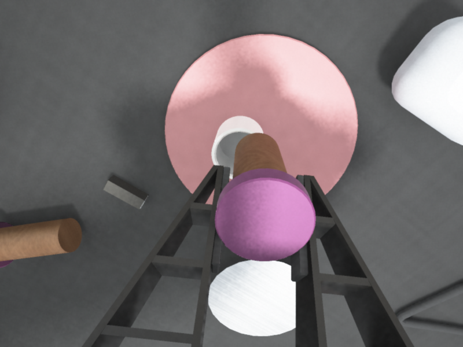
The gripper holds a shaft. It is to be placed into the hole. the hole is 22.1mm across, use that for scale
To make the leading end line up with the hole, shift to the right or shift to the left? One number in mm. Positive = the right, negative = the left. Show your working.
Leading end at [257, 154], hole at [239, 155]
Gap along the axis ≈ 0.2 mm
Pushed straight in, it lands at [257, 154]
Its miss has a component of 18.0 px to the right
Scale that way ≈ 2.14 px/mm
Offset = 18.0 / 2.14 = 8.4 mm
Answer: -8.4
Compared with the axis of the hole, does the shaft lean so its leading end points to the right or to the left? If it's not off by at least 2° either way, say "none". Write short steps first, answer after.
Leading end at [257, 154]
50 mm back along its center line: [263, 213]
If it were straight, that would be at [263, 213]
The difference has a component of 0.6 px to the right
At about 3.31 px/mm, that's 0.6 / 3.31 = 0.2 mm
Its rear end leans asin(0.2 / 50) = 0° that way
Answer: none
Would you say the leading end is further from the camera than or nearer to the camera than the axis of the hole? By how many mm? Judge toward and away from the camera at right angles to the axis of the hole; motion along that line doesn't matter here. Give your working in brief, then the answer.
Leading end at [257, 154], hole at [239, 155]
Gap along the axis ≈ 0.2 mm
Pushed straight in, it lands at [257, 154]
Its miss has a component of 0.5 px nearer to the camera
Scale that way ≈ 2.0 px/mm
Offset = 0.5 / 2.0 = 0.2 mm
Answer: 0.2 mm nearer
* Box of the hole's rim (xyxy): [215, 132, 262, 176]
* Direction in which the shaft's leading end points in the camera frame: [0.04, -0.42, 0.91]
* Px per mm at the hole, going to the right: 2.1
